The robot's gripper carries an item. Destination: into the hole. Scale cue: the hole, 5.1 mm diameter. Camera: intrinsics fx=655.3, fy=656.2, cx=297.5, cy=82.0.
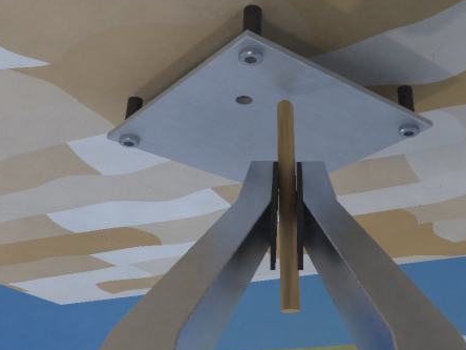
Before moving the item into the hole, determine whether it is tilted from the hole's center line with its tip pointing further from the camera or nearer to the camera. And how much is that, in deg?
Nearer, 1.4°
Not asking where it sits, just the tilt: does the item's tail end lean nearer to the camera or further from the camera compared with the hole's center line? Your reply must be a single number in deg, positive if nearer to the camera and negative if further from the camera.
-1.4
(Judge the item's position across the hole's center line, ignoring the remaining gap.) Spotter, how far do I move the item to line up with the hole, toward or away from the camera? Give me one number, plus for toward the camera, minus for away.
-4 mm
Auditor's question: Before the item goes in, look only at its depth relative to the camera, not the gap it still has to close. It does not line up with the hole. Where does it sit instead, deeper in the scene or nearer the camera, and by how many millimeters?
Nearer the camera, 4 mm
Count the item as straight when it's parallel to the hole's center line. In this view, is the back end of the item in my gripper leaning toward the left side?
No
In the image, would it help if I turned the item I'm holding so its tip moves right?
Yes
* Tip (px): (284, 100)
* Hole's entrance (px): (244, 100)
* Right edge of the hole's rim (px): (252, 100)
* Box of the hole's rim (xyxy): [235, 95, 252, 104]
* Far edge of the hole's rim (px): (244, 104)
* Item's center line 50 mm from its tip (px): (289, 276)
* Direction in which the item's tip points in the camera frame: [-0.03, -0.86, 0.51]
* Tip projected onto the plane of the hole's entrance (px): (284, 94)
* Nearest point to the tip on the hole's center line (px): (243, 106)
